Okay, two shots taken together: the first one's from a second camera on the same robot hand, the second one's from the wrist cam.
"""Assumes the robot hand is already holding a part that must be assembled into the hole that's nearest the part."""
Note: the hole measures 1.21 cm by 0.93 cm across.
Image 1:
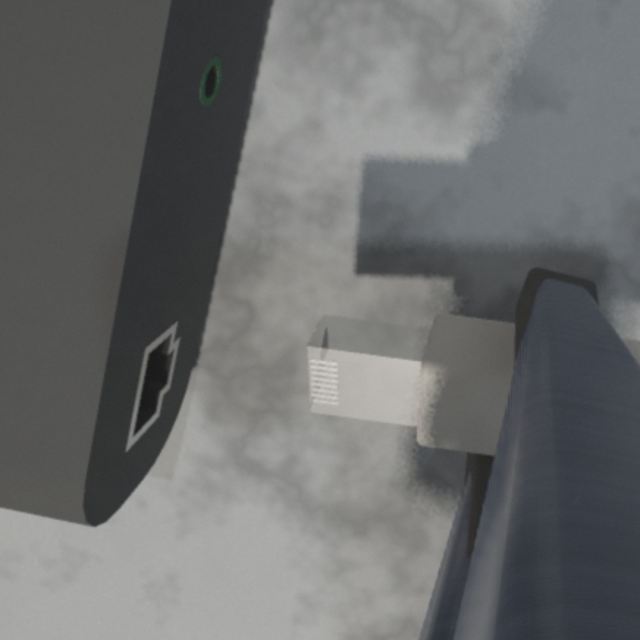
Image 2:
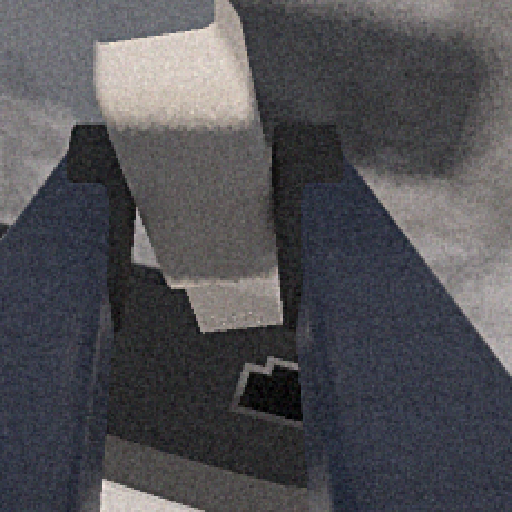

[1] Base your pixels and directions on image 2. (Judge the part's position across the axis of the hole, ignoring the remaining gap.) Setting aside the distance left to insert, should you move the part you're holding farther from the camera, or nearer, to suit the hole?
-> Nearer
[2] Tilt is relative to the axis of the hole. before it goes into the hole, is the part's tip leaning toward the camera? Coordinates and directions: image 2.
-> no
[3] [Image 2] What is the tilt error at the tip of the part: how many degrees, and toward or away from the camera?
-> 3.1° away from the camera
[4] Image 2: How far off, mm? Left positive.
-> 6.8 mm
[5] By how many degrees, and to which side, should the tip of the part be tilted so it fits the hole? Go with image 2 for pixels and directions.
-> 9.5° to the left
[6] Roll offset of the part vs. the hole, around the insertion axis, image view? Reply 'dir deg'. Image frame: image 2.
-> ccw 18.7
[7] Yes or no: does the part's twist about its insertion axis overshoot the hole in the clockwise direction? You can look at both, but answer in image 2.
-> No
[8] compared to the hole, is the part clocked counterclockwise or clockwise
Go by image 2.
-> counterclockwise
